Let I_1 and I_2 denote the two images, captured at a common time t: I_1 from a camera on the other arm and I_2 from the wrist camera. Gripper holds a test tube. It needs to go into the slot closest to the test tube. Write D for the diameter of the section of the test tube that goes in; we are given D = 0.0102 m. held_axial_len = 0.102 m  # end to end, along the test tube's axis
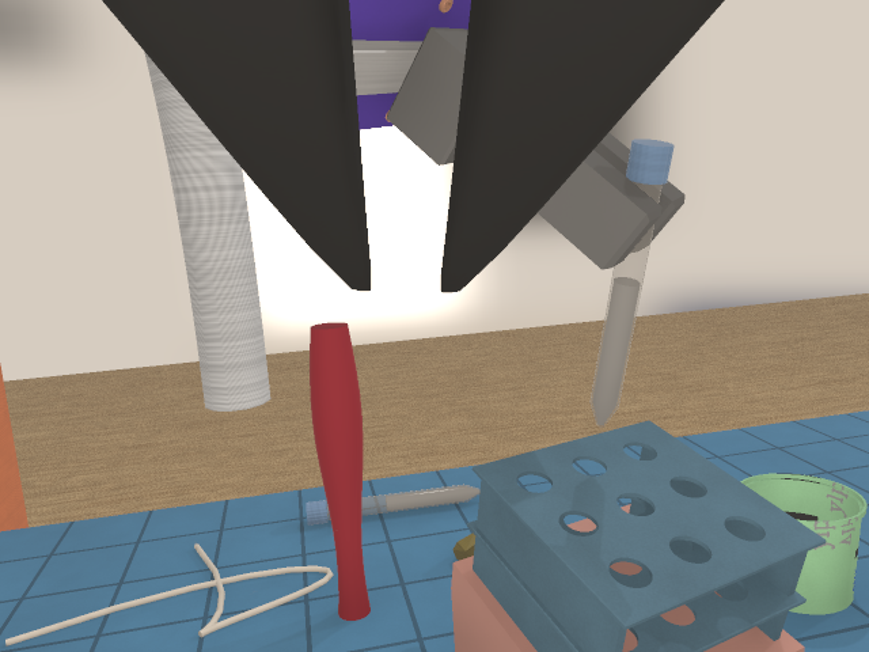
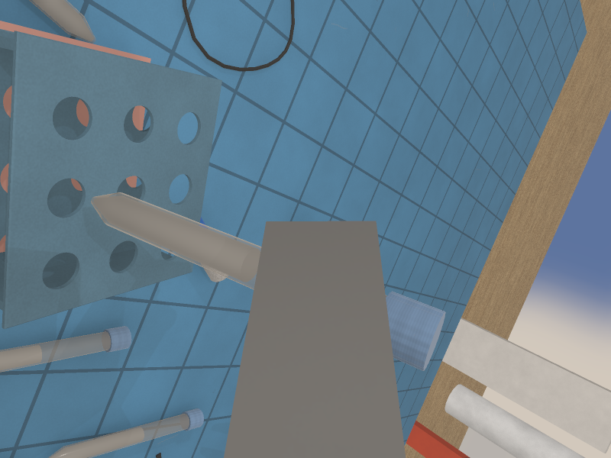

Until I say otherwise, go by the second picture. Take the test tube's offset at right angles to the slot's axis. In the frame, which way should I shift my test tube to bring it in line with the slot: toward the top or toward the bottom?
bottom

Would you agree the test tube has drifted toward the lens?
Yes
